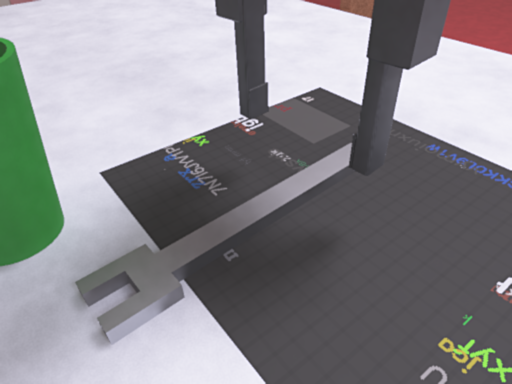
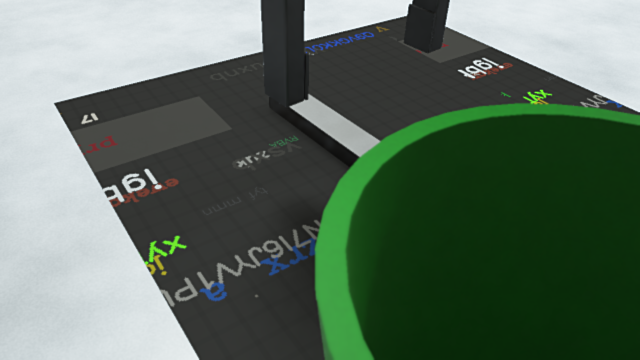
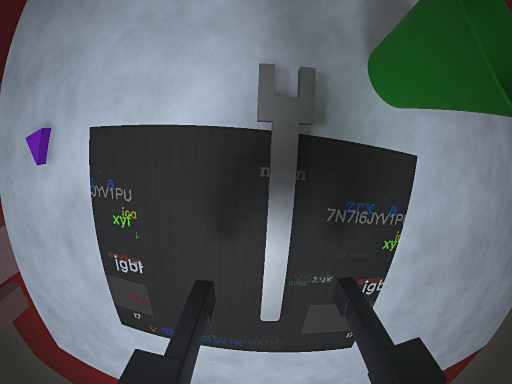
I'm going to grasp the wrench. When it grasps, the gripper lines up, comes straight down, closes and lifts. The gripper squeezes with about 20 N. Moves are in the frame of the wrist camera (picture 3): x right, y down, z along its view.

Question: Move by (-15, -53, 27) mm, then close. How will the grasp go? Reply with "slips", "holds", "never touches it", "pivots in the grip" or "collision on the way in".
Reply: holds
